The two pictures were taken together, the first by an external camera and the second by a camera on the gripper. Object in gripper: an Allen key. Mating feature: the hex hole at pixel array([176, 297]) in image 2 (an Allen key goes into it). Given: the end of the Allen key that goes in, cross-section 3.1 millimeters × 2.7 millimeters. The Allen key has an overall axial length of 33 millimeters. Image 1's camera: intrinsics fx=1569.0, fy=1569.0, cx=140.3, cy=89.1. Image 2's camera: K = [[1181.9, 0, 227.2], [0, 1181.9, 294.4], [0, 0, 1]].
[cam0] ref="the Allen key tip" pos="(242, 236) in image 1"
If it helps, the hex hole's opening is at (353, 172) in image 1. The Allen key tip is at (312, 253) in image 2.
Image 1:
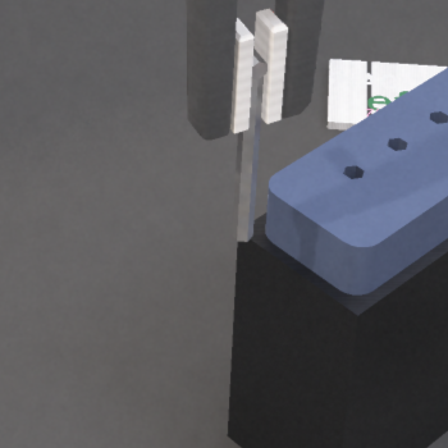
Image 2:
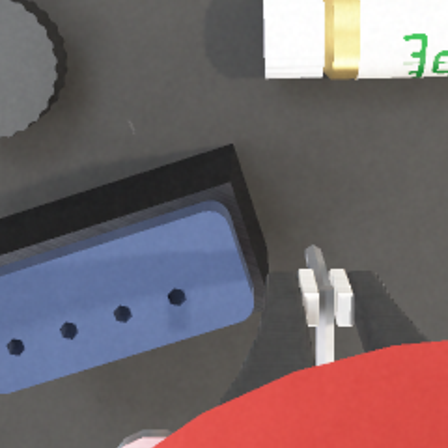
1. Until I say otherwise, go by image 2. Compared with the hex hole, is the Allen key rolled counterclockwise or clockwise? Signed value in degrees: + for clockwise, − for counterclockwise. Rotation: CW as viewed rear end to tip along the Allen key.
17
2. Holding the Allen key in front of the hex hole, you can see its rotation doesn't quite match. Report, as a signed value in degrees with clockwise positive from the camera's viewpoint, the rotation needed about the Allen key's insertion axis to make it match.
-17 degrees
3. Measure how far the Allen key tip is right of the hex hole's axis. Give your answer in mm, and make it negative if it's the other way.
24
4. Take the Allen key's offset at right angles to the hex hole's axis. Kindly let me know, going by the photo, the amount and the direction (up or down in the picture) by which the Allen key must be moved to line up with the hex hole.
Down, 9 mm
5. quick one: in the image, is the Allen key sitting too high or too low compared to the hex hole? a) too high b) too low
a
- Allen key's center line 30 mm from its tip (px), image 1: (252, 75)
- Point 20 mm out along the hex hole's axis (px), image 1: (364, 70)
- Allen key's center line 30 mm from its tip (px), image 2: (324, 295)
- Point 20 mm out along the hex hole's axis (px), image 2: (170, 329)
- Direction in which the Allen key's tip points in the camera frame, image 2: [0.01, -0.25, 0.97]
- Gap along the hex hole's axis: 3 mm
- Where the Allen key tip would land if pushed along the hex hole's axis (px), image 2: (311, 249)
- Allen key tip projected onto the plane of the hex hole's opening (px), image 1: (241, 251)
